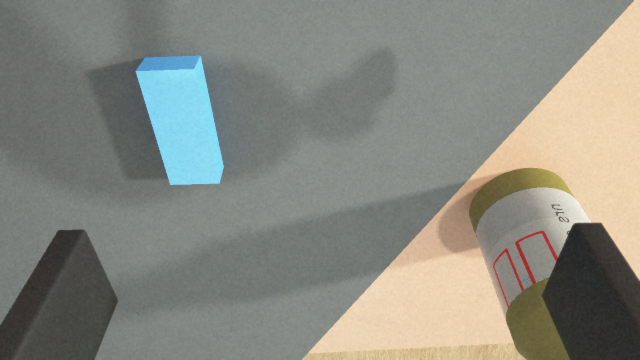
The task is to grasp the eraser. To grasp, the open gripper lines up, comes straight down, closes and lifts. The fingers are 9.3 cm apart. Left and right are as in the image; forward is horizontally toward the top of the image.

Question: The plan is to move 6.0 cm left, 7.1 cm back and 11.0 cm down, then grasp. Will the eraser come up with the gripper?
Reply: Yes

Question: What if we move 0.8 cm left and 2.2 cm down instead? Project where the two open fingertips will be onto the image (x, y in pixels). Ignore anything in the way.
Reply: (105, 196) and (487, 190)

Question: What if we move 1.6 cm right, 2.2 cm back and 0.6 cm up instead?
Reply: (191, 351) and (604, 347)

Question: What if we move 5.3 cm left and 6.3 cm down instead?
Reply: (5, 110) and (303, 105)

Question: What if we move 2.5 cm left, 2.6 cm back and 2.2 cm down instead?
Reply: (68, 268) and (402, 264)

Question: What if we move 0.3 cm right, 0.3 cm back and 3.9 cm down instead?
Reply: (167, 163) and (506, 158)
